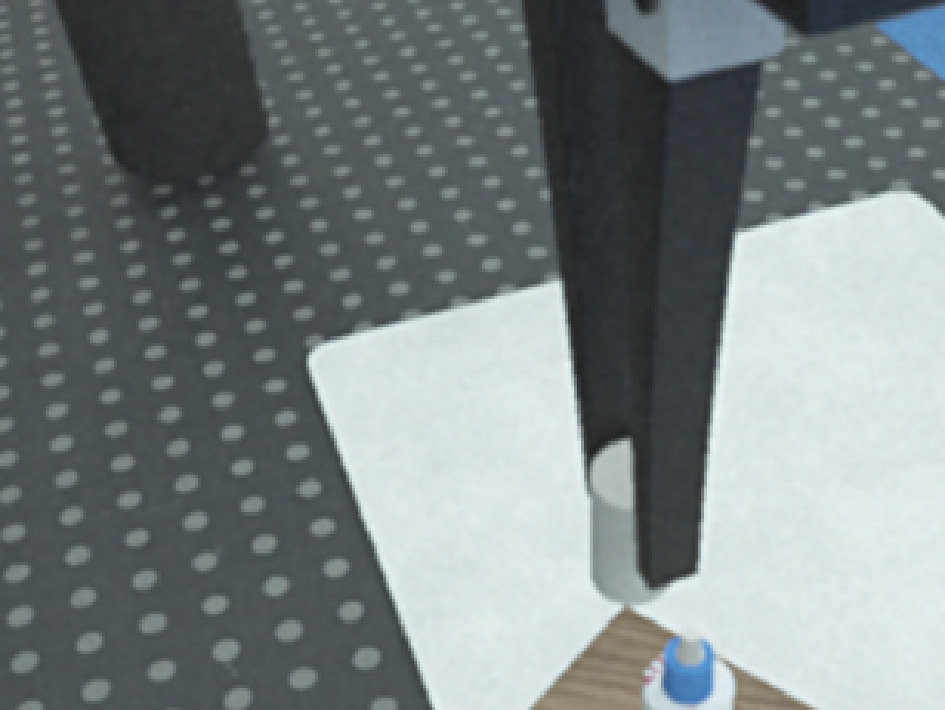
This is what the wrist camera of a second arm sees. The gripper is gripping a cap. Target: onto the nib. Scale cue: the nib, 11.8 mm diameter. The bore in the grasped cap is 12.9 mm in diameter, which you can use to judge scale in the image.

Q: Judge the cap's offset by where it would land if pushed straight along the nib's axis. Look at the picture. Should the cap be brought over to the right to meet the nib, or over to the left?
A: right

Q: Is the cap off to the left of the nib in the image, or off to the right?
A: It's off to the left.

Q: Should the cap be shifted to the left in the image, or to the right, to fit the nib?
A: It should be shifted to the right.

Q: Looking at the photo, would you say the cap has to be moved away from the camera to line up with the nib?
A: No

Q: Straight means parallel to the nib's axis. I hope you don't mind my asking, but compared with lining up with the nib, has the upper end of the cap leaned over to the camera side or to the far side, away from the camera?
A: Camera side

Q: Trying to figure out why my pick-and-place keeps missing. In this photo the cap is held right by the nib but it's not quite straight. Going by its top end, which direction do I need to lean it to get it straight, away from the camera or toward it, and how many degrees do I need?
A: Away from the camera, 5°
